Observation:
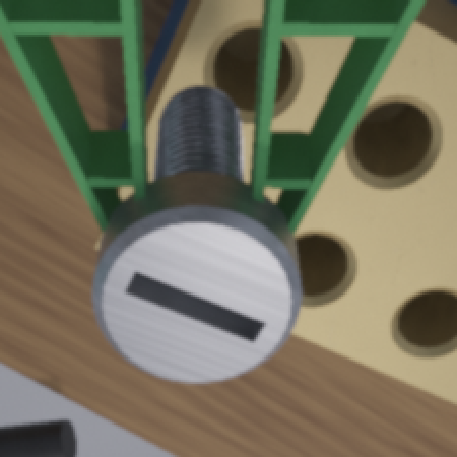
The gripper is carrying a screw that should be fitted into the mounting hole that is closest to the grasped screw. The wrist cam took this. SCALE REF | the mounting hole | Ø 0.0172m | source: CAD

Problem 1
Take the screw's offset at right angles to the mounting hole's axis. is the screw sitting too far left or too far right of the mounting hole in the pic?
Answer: too far left

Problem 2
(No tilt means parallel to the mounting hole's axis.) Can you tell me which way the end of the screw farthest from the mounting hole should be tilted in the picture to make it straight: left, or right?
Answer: Left

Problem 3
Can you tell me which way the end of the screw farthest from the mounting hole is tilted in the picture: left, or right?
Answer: Right

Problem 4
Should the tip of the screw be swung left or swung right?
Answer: It should be swung right.

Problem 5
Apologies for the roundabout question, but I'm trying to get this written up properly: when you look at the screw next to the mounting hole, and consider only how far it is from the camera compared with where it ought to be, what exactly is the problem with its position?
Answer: It's too far from the camera

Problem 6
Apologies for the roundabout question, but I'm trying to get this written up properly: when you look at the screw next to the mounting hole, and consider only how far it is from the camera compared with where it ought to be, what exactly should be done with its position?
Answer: Move it closer to the camera

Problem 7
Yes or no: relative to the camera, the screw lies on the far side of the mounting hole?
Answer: Yes

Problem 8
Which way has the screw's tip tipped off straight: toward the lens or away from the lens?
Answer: Toward the lens, by 2.5°.

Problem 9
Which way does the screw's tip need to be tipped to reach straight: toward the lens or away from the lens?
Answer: Away from the lens, by 2.5°.

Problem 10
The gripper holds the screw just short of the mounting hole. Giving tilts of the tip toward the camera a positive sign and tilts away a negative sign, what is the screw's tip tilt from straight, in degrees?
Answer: +2.5°
